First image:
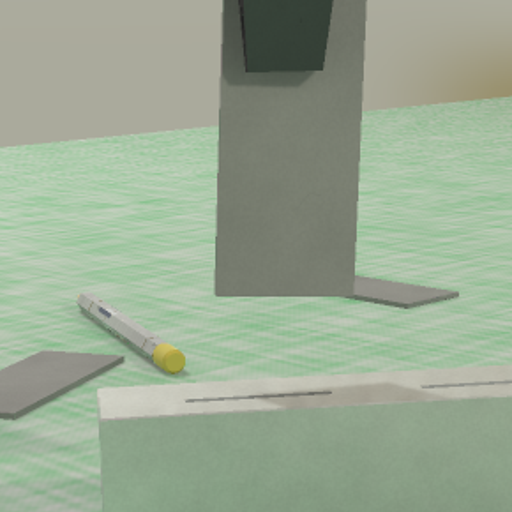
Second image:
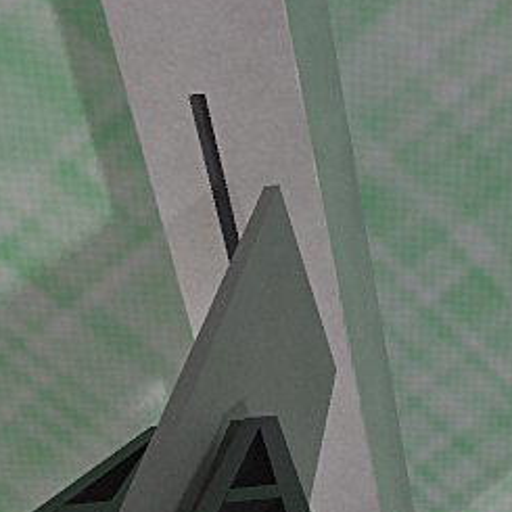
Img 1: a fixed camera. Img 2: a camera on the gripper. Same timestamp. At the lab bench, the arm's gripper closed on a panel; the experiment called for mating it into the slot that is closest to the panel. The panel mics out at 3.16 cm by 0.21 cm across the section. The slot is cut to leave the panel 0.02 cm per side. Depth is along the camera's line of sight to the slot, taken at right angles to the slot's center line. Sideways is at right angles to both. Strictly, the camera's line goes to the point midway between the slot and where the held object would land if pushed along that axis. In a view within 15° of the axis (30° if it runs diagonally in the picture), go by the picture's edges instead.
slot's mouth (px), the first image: [258, 396]
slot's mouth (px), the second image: [220, 193]
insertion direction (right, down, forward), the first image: [0.03, 0.98, 0.20]
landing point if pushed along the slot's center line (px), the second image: [323, 234]
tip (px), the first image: [284, 296]
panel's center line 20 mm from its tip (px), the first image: [287, 207]
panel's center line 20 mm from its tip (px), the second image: [281, 354]
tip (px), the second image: [302, 282]

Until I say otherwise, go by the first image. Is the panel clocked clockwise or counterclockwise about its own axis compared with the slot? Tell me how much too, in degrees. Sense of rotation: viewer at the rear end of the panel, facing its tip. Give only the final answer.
counterclockwise, 4°
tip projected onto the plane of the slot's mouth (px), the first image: [286, 378]
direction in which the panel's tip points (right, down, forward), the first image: [-0.03, 0.99, 0.17]
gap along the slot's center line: 19 mm
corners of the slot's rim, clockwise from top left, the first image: [184, 399], [330, 391], [332, 393], [185, 402]
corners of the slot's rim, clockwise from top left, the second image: [188, 94], [205, 93], [249, 283], [234, 284]

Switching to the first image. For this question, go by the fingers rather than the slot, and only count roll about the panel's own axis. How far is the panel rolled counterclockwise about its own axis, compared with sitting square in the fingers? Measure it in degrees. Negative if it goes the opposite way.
4

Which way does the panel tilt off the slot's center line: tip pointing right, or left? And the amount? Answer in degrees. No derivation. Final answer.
left, 3°

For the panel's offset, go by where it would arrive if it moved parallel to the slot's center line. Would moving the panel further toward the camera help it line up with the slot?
Yes

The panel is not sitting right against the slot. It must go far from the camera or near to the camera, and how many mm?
Near to the camera, by 16 mm.

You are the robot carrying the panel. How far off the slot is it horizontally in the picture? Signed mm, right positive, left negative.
+6 mm

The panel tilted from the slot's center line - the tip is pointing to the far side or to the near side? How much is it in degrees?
near side, 2°

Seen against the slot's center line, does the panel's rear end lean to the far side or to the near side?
far side
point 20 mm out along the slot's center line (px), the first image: [256, 306]

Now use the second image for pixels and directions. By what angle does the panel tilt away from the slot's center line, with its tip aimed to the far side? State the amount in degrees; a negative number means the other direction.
-2
